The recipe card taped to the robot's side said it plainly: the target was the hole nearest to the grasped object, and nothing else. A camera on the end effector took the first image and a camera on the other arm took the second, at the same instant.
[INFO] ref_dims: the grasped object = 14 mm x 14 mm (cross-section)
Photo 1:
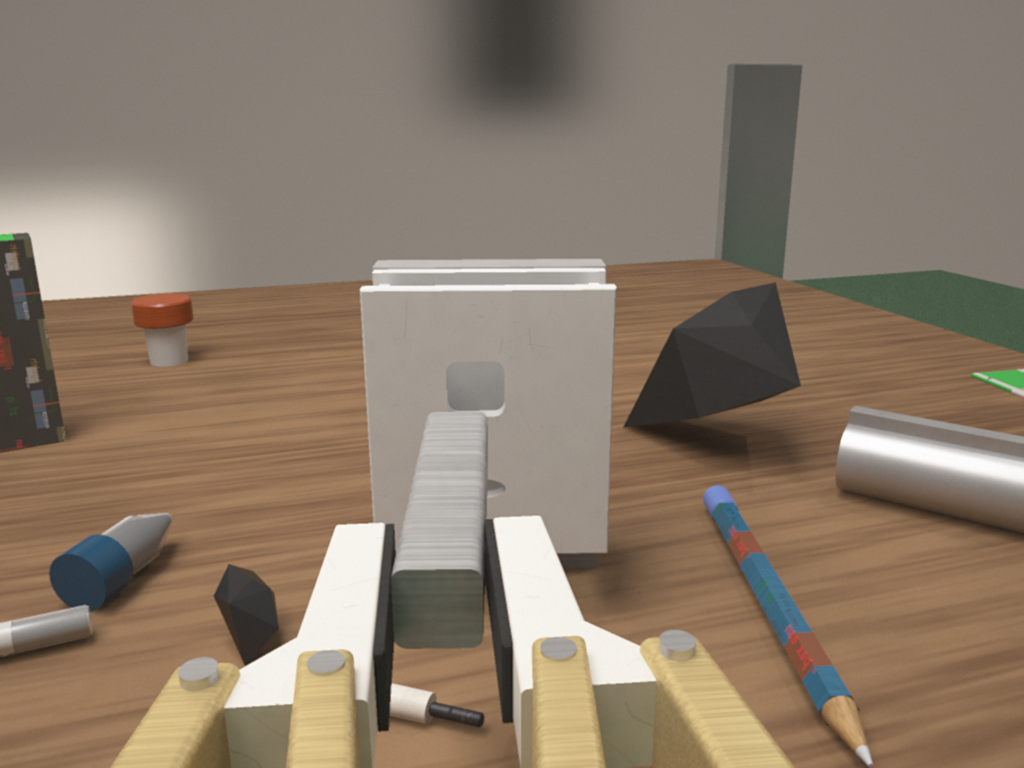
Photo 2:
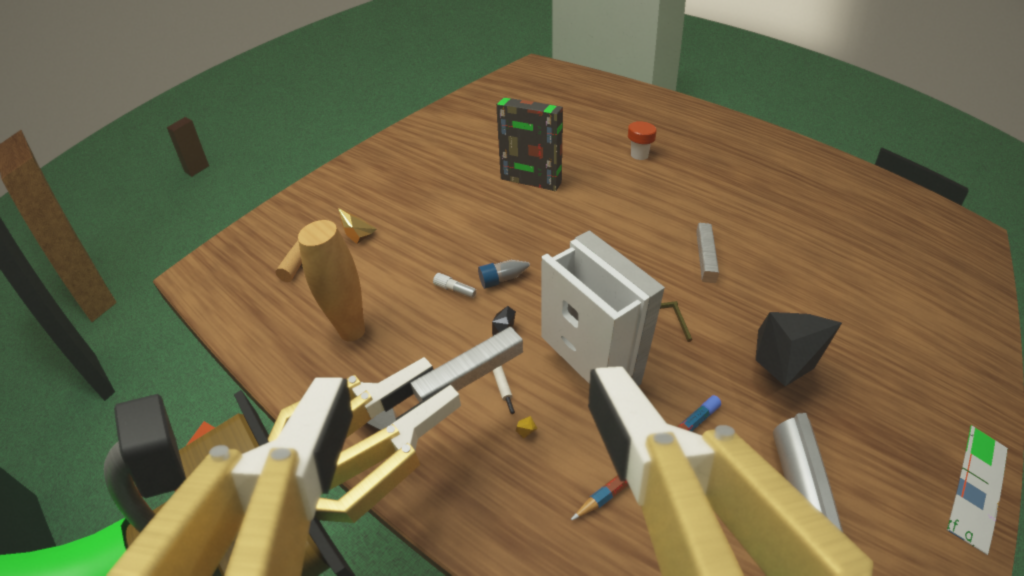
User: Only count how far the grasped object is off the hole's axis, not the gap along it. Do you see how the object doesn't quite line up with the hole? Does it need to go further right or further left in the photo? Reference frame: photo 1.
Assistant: It needs to go further right.
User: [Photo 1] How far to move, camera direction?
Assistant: 0.7 mm away from the camera.
